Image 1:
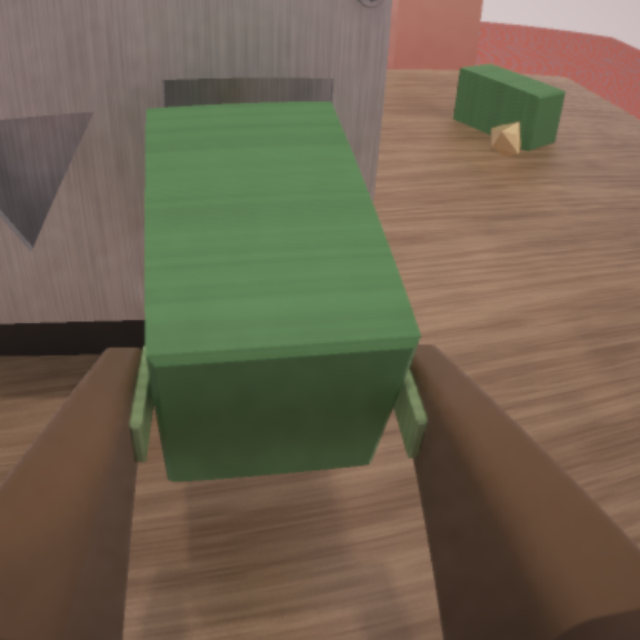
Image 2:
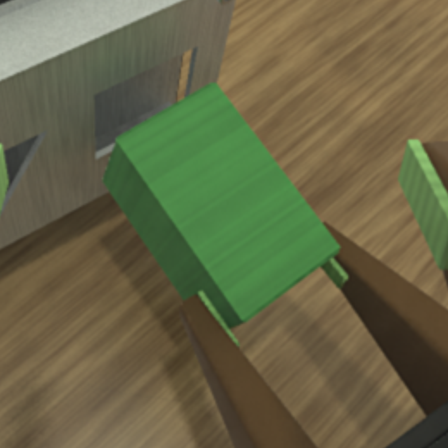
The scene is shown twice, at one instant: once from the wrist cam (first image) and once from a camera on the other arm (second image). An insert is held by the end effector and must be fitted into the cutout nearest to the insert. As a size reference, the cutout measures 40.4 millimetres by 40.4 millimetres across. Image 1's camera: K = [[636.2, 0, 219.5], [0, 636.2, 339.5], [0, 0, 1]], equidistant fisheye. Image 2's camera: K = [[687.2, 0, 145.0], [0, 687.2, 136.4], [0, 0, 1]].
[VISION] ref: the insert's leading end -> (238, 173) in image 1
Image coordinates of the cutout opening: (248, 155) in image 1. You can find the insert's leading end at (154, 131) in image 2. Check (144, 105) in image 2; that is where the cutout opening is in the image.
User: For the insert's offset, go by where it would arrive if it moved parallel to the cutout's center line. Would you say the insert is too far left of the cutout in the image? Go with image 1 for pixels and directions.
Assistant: Yes

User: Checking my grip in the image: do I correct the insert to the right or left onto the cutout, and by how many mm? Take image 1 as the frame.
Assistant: Right, 2.9 mm

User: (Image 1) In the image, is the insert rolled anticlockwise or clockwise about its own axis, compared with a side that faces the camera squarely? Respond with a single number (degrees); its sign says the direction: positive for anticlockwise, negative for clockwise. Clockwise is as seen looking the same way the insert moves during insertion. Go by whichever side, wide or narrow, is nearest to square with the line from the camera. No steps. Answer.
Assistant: -8

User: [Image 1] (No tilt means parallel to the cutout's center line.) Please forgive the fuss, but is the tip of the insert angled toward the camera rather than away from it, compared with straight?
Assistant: Yes

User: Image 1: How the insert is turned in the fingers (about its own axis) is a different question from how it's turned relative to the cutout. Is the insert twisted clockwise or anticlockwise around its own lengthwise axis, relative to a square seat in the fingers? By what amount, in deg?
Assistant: 1° clockwise

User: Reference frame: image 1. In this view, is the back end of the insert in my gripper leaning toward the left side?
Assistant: No

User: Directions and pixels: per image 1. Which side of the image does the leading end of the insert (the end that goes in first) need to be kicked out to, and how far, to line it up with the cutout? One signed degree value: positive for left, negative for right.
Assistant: -2°

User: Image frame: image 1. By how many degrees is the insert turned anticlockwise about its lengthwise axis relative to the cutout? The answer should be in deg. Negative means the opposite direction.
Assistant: 0

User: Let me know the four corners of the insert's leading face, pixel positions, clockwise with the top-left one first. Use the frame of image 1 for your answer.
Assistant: (152, 110), (324, 103), (309, 228), (163, 237)

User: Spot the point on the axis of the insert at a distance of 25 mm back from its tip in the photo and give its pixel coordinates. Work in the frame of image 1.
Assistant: (250, 246)

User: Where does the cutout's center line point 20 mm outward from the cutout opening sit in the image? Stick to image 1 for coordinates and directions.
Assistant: (253, 190)

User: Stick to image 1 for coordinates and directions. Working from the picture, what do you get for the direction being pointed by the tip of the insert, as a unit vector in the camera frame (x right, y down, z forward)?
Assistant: [-0.08, -0.78, 0.62]

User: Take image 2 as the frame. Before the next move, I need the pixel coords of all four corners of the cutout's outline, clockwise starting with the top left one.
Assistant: (94, 94), (197, 46), (186, 113), (95, 159)

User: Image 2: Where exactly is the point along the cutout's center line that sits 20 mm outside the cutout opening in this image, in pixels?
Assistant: (175, 146)

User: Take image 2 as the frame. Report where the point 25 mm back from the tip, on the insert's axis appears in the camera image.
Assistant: (196, 190)

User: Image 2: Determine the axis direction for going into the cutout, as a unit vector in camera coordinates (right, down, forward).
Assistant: [-0.53, -0.73, 0.43]

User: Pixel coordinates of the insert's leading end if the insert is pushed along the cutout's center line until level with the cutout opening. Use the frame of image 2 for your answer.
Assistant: (137, 108)

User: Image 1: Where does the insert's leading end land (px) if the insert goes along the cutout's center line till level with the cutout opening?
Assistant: (236, 155)
